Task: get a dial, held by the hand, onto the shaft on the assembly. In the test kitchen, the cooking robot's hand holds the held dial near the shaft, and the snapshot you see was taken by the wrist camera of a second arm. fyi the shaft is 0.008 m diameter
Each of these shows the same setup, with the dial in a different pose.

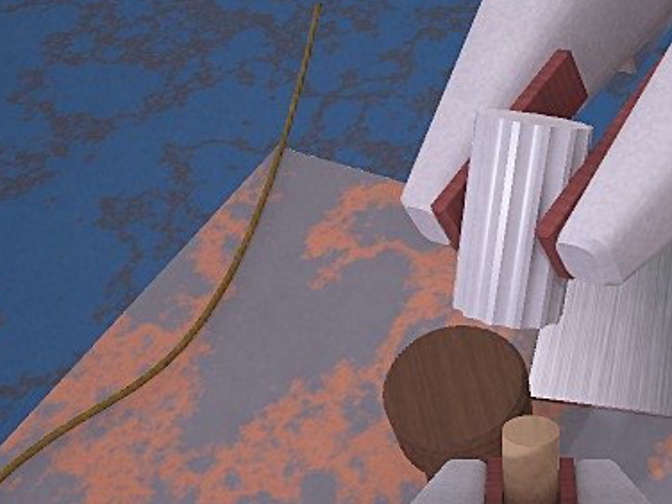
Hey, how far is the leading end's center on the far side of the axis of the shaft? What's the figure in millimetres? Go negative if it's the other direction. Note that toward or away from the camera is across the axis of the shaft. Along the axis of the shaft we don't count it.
-3.6
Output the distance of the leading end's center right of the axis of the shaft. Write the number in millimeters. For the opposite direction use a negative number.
-3.0
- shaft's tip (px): x=530, y=430

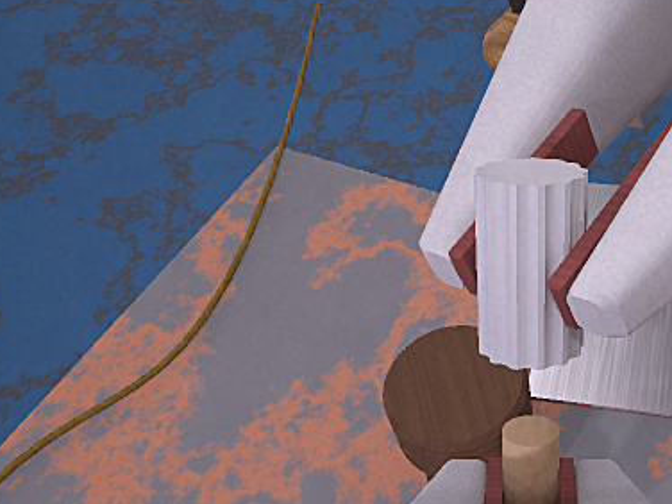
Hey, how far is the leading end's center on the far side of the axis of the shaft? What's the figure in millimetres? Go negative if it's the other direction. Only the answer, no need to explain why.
0.0
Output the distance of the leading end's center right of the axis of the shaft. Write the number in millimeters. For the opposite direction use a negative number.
0.0
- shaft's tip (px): x=530, y=430
